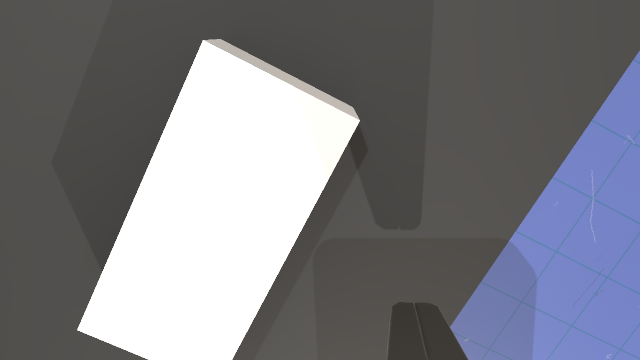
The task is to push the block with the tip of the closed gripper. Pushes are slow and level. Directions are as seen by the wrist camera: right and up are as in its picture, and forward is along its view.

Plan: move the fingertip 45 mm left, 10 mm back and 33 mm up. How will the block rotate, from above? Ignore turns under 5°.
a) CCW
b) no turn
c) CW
a

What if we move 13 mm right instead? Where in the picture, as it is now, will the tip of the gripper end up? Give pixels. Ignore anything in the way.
[460, 308]
